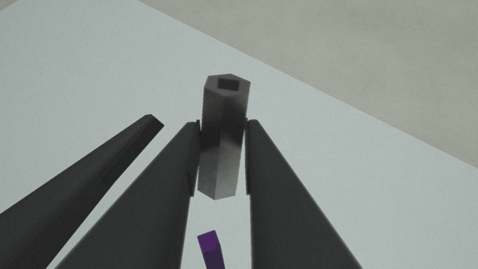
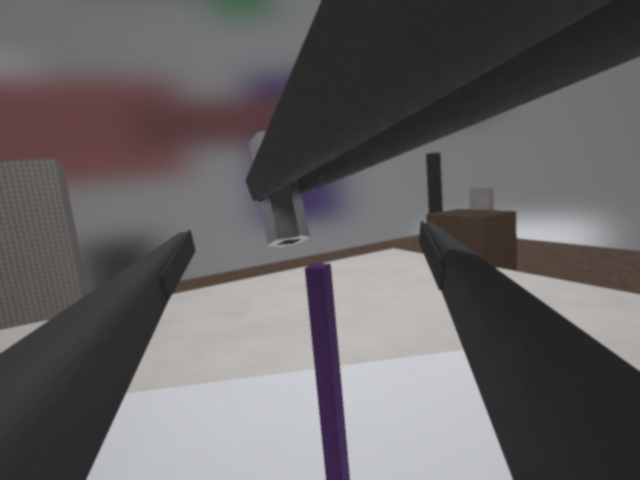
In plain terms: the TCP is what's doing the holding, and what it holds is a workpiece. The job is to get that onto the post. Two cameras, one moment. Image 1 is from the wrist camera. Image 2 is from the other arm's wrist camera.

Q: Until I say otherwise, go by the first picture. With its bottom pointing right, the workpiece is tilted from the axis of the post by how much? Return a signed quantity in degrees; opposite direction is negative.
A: -12.3
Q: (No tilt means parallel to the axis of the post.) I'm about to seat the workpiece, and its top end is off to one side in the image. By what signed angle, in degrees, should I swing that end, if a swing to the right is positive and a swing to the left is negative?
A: -12.3°
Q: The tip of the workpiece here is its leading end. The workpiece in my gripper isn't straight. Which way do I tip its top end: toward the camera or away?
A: Toward the camera.
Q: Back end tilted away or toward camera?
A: away
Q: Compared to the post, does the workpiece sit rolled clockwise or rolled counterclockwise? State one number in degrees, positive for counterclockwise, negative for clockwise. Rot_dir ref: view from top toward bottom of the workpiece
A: -26.5
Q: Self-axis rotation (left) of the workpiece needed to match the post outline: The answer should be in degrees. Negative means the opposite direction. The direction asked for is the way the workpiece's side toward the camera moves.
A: -26.5
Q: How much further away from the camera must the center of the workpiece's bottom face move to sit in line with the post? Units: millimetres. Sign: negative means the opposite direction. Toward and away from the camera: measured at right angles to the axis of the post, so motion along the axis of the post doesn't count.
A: -15.9
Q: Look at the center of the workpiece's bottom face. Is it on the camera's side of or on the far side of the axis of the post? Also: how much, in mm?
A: Far side, 15.9 mm
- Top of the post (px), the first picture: [208, 241]
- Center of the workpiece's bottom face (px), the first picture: [217, 186]
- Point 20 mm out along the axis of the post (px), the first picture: [201, 213]
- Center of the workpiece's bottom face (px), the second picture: [289, 241]
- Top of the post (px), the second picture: [317, 265]
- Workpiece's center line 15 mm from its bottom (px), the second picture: [281, 200]
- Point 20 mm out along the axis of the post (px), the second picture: [311, 201]
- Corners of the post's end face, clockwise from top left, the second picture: [303, 268], [313, 263], [331, 263], [322, 268]
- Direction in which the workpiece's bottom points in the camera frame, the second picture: [0.20, 0.96, -0.19]
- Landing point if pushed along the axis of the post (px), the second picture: [291, 258]
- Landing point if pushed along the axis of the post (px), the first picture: [219, 195]
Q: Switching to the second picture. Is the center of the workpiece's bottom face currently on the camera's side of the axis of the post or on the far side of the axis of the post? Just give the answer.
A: Far side
